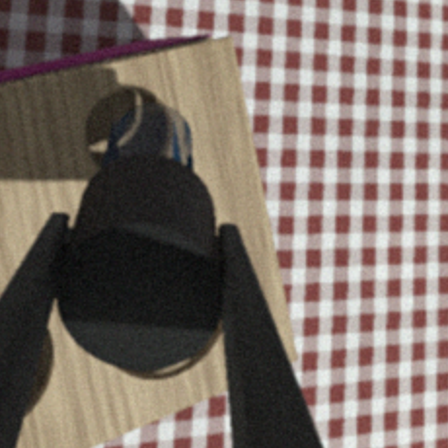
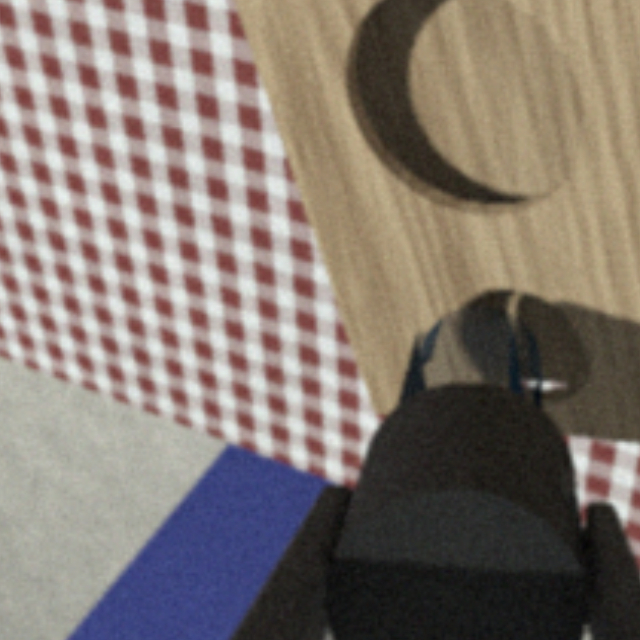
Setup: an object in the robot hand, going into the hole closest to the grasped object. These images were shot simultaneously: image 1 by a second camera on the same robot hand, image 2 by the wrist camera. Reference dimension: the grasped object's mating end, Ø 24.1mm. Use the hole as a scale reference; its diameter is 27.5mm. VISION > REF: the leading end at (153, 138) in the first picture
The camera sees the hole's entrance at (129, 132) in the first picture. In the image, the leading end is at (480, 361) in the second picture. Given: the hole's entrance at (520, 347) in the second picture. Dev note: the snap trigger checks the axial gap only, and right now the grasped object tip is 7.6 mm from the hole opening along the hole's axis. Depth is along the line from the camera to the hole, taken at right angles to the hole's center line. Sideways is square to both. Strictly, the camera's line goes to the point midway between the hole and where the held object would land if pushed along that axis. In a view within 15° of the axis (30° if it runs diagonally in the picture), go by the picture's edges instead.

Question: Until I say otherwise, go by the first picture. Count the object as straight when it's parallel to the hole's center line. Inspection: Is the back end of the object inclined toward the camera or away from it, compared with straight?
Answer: The back end is inclined 12° toward the camera.
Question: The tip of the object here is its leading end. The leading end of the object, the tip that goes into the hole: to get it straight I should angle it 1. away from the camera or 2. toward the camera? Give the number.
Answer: 2
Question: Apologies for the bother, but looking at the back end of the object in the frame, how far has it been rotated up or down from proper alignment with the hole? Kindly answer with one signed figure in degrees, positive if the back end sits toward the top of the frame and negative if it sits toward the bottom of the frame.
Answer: -24°
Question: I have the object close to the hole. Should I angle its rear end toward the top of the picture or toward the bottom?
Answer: Top
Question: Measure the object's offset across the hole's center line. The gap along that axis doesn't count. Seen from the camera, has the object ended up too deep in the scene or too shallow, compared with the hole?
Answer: Too deep
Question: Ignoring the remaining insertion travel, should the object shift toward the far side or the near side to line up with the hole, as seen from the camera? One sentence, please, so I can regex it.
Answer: It should shift toward the near side.
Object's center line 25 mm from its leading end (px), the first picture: (150, 177)
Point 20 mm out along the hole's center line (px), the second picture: (483, 415)
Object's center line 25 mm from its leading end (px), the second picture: (474, 421)
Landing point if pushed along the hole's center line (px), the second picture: (494, 337)
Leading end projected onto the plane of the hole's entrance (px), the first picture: (146, 135)
